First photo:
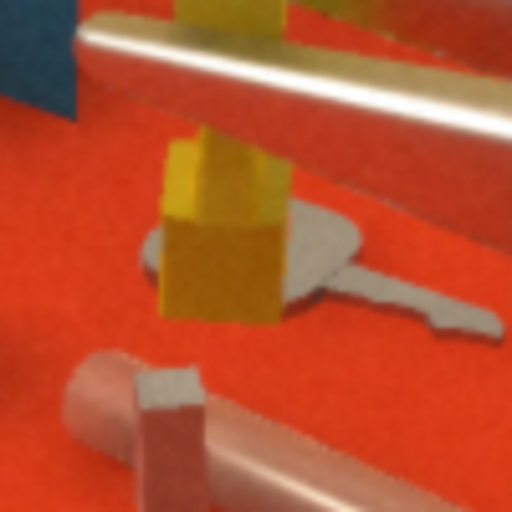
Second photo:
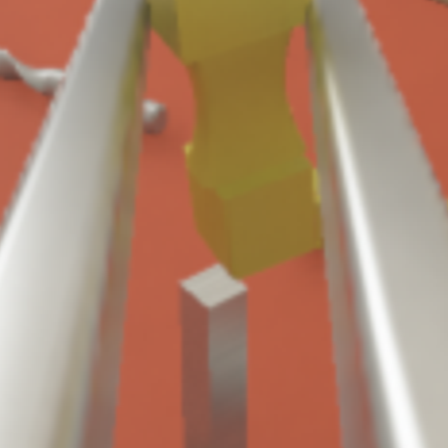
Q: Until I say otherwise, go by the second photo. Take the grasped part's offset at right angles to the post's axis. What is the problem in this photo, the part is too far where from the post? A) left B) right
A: B
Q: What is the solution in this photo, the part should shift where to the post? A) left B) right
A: A
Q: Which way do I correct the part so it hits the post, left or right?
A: left
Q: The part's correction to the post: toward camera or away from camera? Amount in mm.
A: Away from camera, 2.9 mm.
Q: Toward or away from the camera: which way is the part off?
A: Toward the camera
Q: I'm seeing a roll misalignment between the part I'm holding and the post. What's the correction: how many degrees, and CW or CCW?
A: 12° CCW
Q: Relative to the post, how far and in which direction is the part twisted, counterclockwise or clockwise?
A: It's twisted 12° clockwise.
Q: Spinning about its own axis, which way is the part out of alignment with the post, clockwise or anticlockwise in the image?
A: It's out clockwise.
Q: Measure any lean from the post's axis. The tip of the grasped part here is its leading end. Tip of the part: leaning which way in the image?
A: Right
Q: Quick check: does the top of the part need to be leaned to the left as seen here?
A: No.
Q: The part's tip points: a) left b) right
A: b
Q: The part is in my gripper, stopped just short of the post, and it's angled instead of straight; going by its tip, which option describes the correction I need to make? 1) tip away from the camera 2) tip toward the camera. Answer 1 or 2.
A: 2
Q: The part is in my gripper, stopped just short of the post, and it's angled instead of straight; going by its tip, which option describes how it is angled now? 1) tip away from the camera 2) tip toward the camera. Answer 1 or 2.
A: 1
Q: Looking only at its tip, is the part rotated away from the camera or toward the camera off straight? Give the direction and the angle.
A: Away from the camera, 5°
